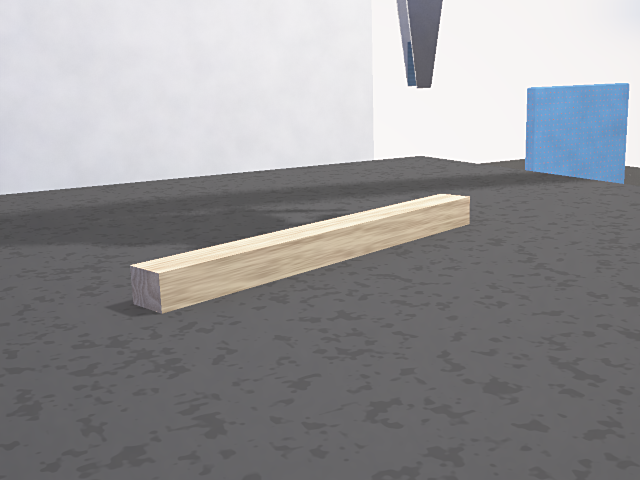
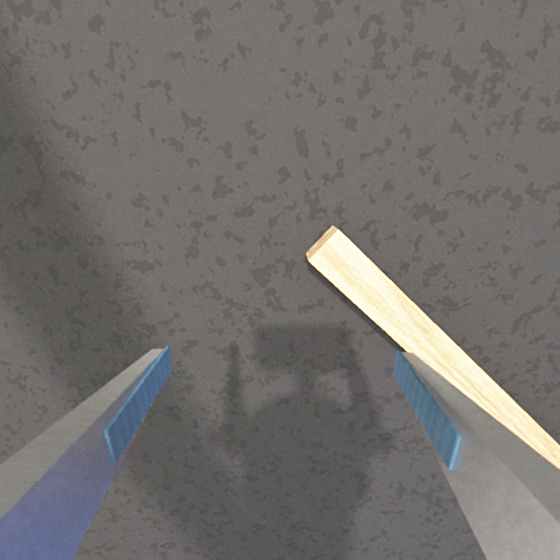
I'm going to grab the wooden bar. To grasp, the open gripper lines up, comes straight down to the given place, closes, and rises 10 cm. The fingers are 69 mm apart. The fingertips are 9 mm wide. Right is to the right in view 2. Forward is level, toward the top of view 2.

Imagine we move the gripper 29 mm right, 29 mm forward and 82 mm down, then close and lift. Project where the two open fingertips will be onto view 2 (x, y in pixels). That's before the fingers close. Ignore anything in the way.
(273, 229) and (397, 230)

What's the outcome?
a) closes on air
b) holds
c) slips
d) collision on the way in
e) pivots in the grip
c
